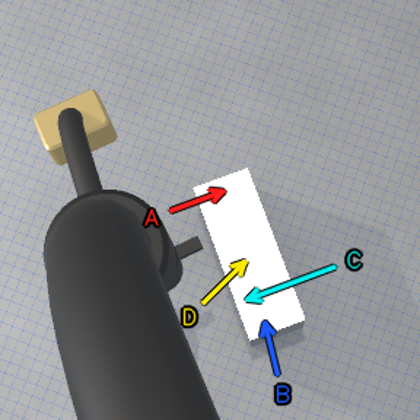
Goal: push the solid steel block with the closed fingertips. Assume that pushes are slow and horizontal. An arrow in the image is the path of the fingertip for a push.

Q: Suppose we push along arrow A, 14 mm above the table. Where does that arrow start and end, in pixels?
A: From (171, 210) to (223, 191)

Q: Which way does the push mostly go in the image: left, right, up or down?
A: right

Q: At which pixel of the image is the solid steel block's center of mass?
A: (249, 259)

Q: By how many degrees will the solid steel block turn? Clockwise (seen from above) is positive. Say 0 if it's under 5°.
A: 25
